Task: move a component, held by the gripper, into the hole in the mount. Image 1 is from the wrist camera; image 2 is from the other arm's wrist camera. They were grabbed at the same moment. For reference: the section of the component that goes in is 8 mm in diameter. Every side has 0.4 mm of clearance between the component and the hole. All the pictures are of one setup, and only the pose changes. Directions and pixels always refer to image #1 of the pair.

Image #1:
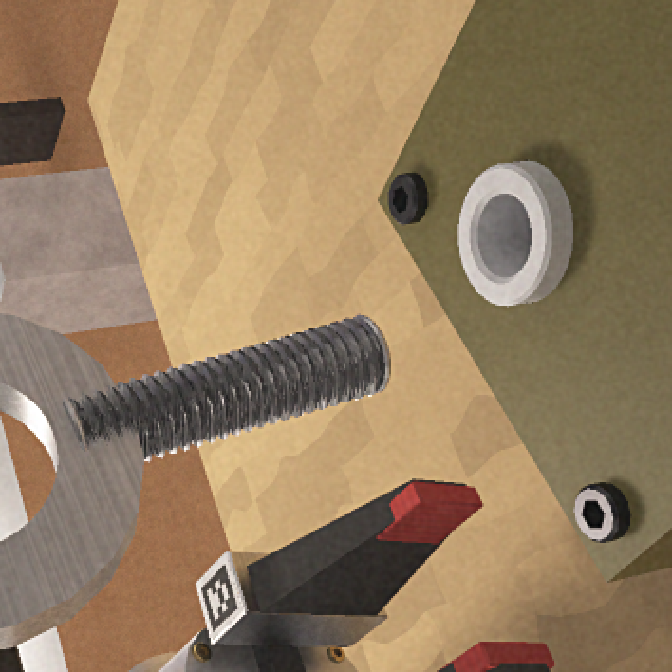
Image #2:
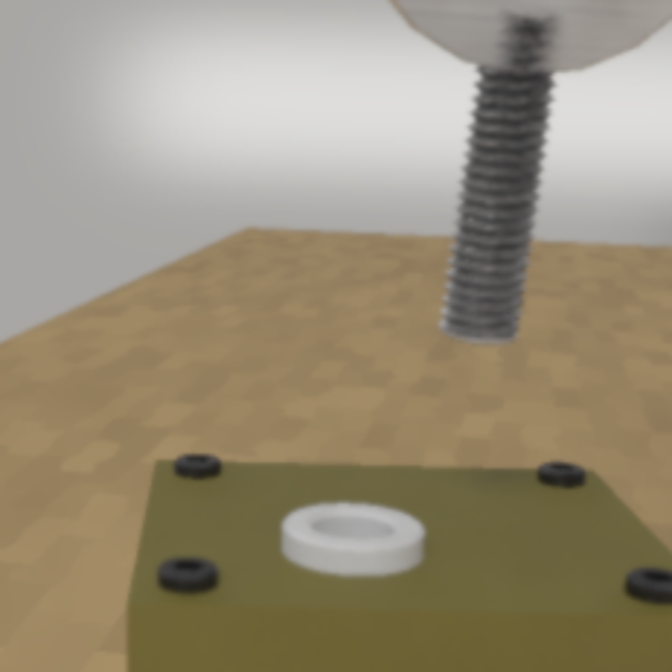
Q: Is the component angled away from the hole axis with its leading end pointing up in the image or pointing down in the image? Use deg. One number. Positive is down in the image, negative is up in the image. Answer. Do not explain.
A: -6

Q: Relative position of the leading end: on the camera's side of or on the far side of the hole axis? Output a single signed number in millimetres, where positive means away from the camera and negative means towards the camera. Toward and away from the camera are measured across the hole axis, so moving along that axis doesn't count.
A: -6.0

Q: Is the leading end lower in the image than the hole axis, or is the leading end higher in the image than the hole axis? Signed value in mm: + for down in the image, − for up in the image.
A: +9.6

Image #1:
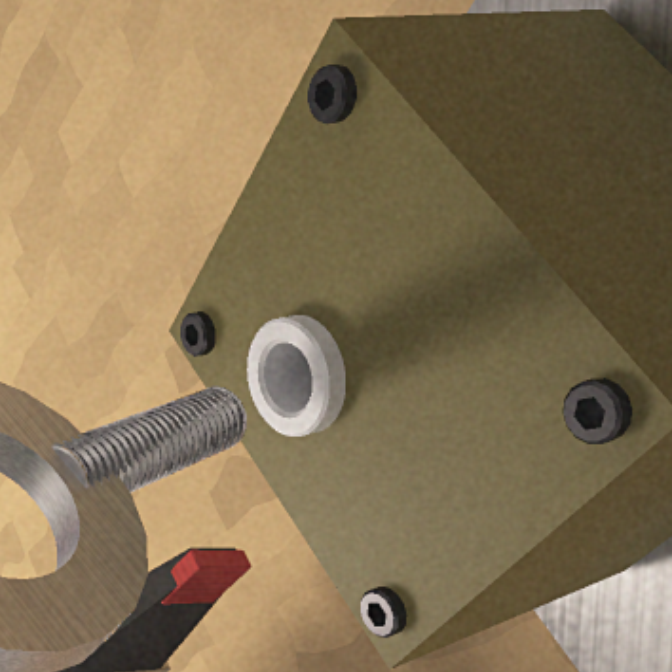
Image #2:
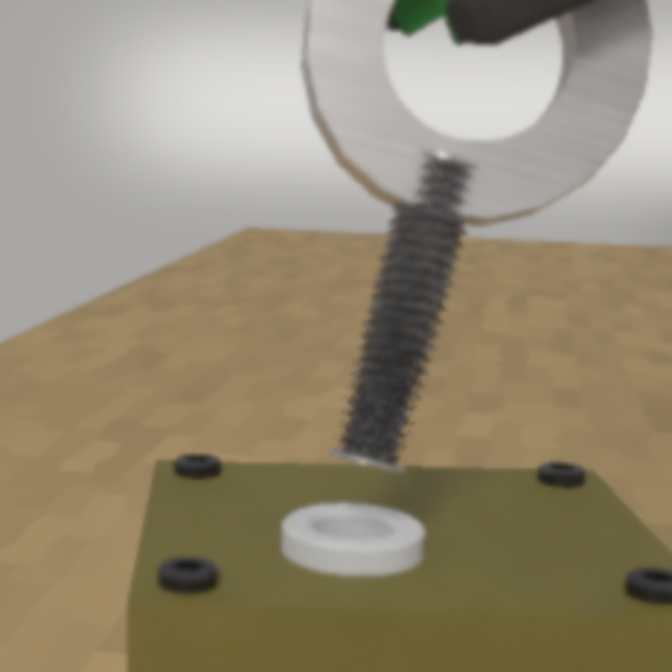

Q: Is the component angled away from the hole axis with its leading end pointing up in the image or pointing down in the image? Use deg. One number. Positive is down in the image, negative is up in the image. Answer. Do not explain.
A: -4

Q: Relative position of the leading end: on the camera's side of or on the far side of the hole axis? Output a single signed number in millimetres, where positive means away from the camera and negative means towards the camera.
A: +3.9

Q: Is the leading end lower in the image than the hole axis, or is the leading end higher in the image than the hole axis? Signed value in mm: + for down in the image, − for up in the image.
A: +2.8

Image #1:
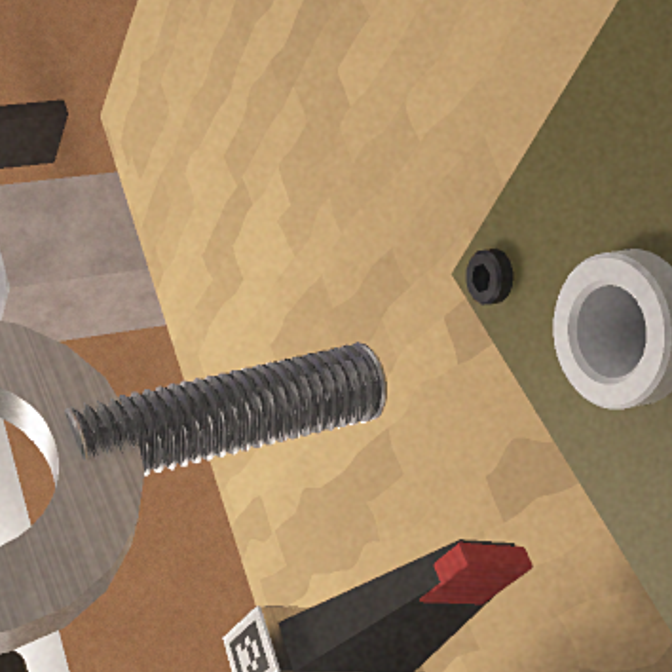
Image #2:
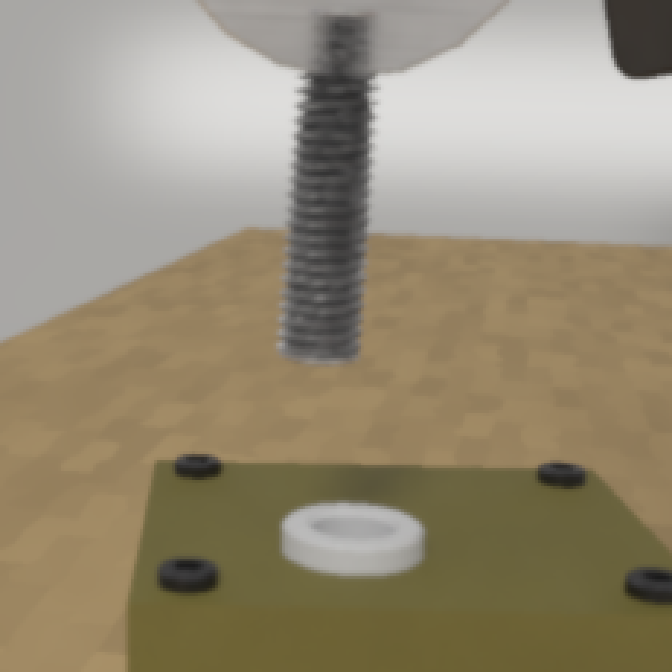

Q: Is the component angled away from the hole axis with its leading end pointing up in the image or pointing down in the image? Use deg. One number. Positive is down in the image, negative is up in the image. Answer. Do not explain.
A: -3

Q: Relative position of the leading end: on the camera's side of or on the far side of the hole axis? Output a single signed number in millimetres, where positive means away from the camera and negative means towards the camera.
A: +10.2

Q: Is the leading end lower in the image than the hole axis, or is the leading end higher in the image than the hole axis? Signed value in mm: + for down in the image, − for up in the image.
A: +0.7
